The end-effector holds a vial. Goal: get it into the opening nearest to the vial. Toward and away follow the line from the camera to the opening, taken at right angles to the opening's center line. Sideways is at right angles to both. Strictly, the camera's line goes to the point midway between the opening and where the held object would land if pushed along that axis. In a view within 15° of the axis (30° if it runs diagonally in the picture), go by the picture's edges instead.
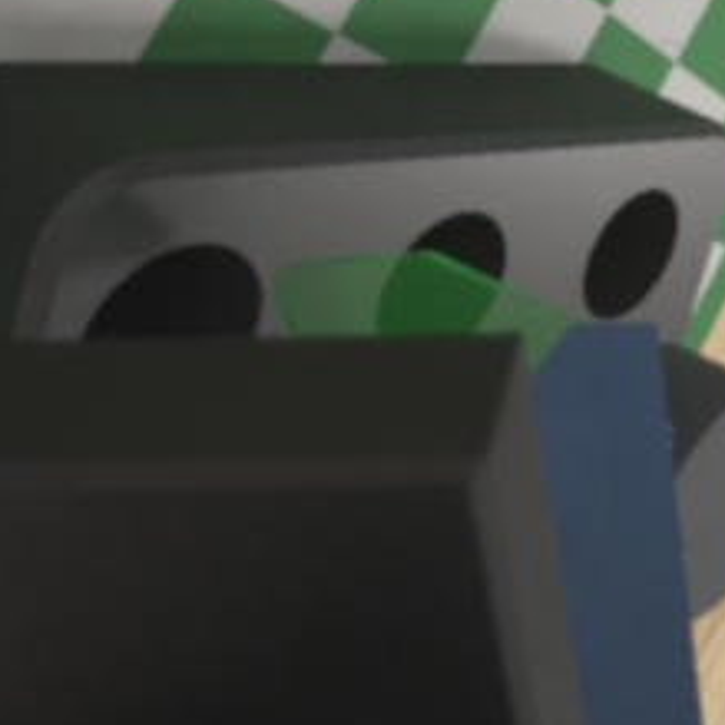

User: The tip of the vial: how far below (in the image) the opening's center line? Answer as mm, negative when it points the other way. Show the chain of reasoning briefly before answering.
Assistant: Tip at (288, 281), opening at (172, 337)
Gap along the axis ≈ 8.7 mm
Pushed straight in, it lands at (235, 247)
Its miss has a component of 109.9 px toward the top of the picture
Scale that way ≈ 10.33 px/mm
Offset = 109.9 / 10.33 = 10.6 mm
Final answer: -10.6
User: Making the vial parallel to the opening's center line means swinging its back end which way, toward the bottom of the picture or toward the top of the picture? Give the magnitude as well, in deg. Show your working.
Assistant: Tip at (288, 281)
50 mm back along its center line: (670, 476)
If it were straight, that would be at (657, 514)
The difference has a component of 38.2 px toward the top of the picture
At about 12.07 px/mm, that's 38.2 / 12.07 = 3.2 mm
Its back end leans asin(3.2 / 50) = 4° that way, so its tip points toward the bottom of the picture
Final answer: down, 4°
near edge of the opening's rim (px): (105, 297)
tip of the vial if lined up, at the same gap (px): (225, 374)
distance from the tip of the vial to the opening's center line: 10.7 mm
